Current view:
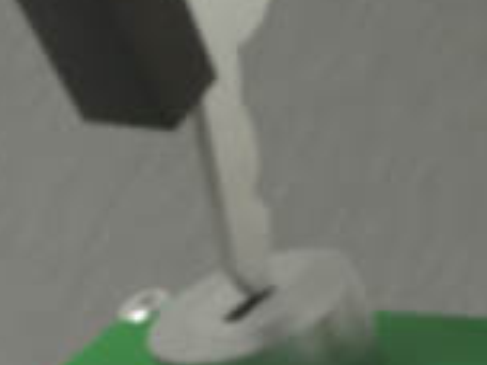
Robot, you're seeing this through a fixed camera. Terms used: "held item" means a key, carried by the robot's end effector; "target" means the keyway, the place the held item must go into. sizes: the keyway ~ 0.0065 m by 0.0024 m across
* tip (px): (256, 291)
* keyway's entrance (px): (250, 304)
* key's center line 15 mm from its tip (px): (226, 138)
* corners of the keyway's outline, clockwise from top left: (220, 321), (262, 286), (279, 287), (237, 322)
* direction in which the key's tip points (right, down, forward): [0.20, 0.91, 0.35]
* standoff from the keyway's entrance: 1.4 mm
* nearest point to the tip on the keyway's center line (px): (245, 291)
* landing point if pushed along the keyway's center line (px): (260, 304)
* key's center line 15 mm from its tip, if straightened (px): (203, 152)
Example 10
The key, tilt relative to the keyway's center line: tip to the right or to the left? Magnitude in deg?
9.6 deg left
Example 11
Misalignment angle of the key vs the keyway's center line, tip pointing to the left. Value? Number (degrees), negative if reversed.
9.6
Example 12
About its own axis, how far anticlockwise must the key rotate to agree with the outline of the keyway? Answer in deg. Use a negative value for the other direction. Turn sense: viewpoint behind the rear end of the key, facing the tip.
-3.4
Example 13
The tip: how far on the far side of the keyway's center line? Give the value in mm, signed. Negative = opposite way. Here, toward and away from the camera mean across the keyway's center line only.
-0.9
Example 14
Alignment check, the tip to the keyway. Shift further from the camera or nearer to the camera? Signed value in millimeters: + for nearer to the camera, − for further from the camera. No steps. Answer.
-0.9
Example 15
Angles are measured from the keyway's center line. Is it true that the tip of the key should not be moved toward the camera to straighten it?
Yes
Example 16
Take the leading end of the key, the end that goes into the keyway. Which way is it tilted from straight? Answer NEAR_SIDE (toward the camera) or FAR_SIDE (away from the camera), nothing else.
NEAR_SIDE
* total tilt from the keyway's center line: 12.8 deg
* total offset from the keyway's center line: 1.3 mm
